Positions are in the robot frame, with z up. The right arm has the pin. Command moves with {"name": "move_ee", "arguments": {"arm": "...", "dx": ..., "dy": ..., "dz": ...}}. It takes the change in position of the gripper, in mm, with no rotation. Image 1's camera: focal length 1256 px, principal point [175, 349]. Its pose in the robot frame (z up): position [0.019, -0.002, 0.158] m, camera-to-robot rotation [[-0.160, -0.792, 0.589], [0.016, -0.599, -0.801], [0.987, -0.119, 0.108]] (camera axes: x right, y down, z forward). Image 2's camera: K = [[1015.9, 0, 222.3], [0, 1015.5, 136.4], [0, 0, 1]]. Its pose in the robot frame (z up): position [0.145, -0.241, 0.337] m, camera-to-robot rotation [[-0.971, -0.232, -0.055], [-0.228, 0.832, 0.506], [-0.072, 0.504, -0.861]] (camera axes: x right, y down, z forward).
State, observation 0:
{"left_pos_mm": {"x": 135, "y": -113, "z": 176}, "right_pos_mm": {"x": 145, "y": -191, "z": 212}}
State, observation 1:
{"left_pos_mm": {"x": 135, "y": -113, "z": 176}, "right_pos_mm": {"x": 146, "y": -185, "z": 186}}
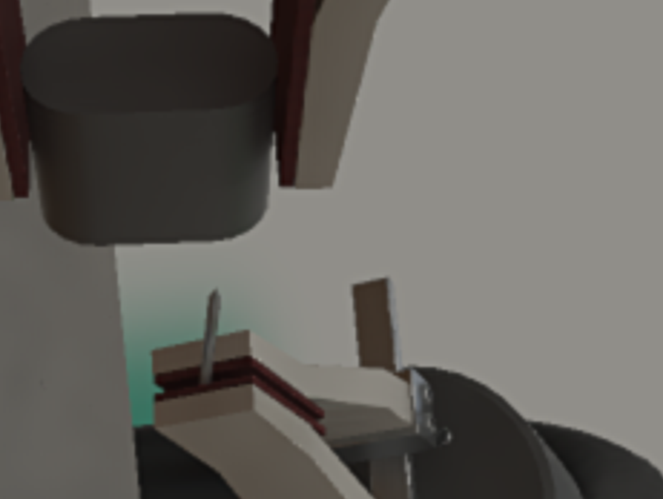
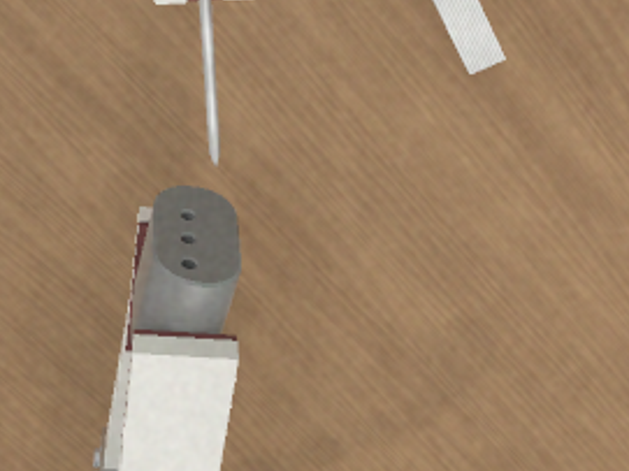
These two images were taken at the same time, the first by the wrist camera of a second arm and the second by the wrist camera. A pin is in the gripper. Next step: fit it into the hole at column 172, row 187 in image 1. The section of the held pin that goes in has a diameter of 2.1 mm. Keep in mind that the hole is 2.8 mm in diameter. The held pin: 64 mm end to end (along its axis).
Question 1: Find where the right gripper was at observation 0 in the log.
{"x": 145, "y": -191, "z": 212}

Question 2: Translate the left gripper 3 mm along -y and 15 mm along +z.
{"name": "move_ee", "arguments": {"arm": "left", "dx": 0, "dy": -3, "dz": 15}}
